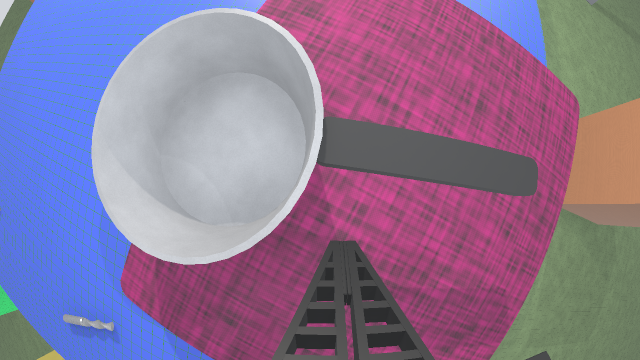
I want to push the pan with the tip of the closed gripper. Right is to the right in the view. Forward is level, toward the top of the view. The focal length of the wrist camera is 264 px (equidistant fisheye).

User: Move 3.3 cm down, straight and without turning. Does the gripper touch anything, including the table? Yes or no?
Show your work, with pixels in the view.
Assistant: Path of the gripper's tip: (342, 246) to (338, 236)
Height above the table: 5.9 cm to 2.6 cm
Nothing is in the way.
Answer: No
